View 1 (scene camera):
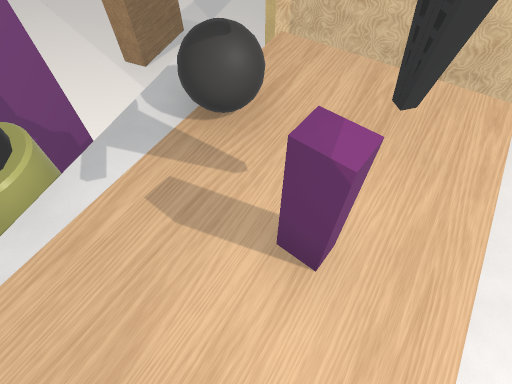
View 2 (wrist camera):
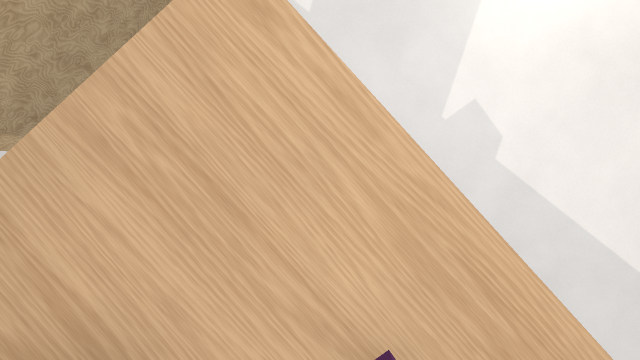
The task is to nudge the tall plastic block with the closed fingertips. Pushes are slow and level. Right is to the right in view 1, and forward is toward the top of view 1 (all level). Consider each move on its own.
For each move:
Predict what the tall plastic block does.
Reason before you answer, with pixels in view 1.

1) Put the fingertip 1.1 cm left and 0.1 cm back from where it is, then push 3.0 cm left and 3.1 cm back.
Center of mass: (316, 203)
Path: (381, 105) to (326, 153)
The push is 9.4 cm up, and the edge of the base is 1.2 cm past the center of mass.
Tipping takes table friction over about 0.1, and most tables have more.
Answer: It starts to tip over.

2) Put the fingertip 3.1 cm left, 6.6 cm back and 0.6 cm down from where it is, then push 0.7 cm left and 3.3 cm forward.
Center of mass: (316, 203)
Path: (363, 235) to (332, 167)
The push is 8.7 cm up, and the edge of the base is 1.9 cm past the center of mass.
Tipping takes table friction over about 0.2, and most tables have more.
Answer: It starts to tip over.
